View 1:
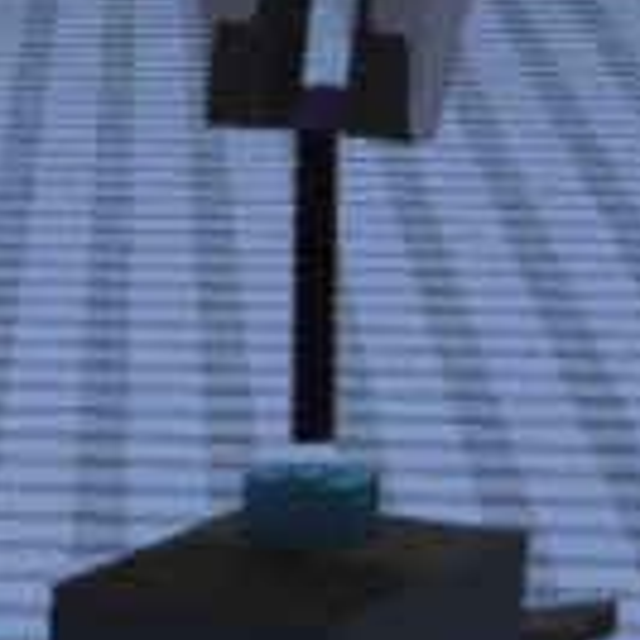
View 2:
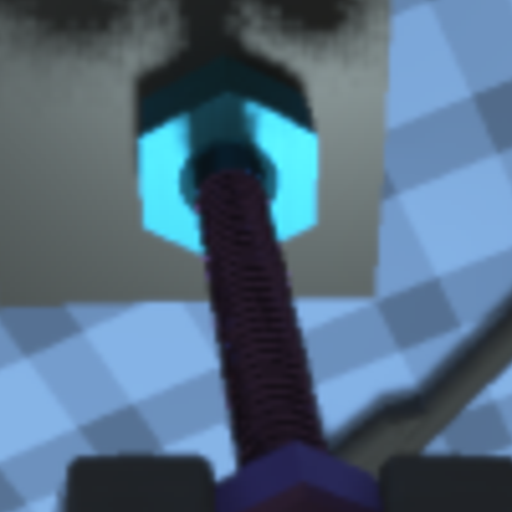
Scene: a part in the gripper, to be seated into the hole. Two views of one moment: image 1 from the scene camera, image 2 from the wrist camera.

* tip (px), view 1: (312, 440)
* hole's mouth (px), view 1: (312, 473)
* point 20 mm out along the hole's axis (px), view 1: (323, 311)
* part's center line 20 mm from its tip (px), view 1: (314, 276)
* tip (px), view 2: (231, 199)
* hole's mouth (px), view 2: (228, 182)
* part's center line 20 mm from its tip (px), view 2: (258, 338)
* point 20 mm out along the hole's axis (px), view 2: (239, 313)
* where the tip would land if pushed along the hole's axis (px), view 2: (229, 175)
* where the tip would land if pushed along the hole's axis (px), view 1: (310, 474)

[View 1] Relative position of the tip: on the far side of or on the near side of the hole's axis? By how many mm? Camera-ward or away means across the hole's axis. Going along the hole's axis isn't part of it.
1 mm to the near side

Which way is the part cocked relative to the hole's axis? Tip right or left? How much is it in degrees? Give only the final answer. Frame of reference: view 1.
3° right

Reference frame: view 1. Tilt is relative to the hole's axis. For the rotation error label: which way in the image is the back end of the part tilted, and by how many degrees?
Left, 3°

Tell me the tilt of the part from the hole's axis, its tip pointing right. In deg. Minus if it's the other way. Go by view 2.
-3

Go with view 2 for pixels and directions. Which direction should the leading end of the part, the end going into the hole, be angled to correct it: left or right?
right
